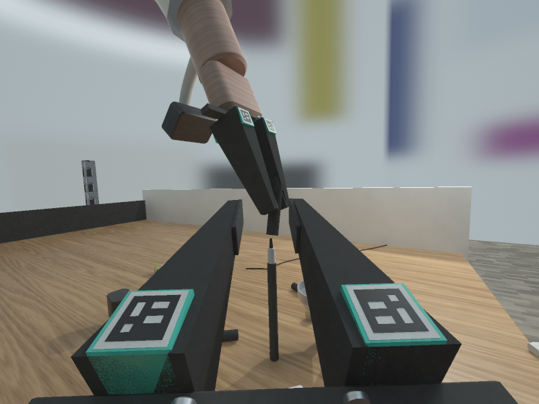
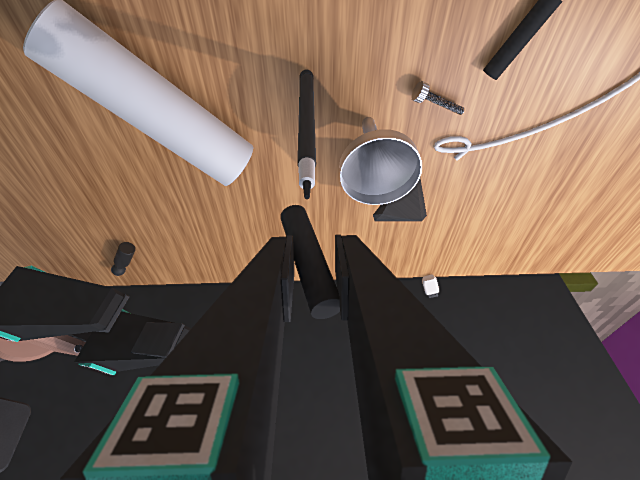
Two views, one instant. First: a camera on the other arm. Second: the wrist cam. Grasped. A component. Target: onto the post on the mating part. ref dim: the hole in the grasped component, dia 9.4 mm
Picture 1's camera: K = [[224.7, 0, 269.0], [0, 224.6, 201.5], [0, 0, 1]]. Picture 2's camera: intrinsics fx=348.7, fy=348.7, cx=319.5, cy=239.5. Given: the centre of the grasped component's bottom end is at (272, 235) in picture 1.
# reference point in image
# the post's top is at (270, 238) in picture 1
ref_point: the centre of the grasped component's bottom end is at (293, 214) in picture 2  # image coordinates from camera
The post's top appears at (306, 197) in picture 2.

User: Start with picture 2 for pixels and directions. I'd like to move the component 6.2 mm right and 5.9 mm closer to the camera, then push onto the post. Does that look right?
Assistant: No. Tilt the component's back end 15° left, pivoting on its leading end. Then make that move, and push it straight on.
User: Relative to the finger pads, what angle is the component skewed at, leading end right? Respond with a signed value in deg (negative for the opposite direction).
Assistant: -15
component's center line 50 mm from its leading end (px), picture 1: (276, 186)
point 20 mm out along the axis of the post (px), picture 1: (270, 219)
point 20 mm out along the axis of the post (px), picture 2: (307, 228)
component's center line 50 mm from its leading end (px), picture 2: (325, 304)
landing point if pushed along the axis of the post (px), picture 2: (293, 206)
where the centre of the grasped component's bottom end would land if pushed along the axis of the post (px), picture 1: (272, 240)
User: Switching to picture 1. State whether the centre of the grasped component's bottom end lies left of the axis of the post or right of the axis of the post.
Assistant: right
